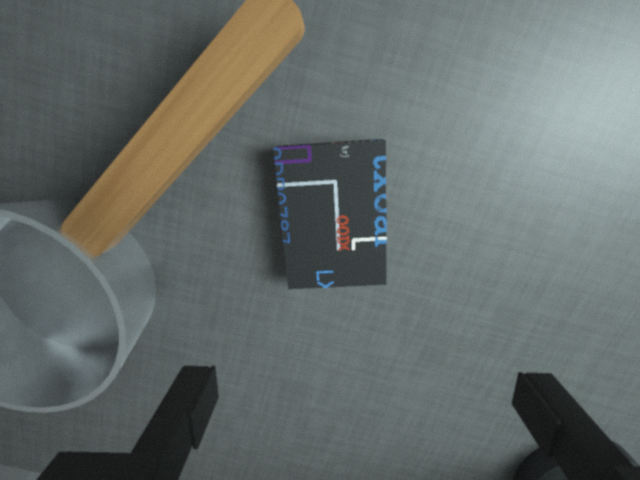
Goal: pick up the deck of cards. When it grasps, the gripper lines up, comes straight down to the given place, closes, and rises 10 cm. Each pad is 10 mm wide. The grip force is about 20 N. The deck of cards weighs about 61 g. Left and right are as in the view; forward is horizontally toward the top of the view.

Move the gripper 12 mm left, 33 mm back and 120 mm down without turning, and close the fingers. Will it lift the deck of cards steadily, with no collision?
No.
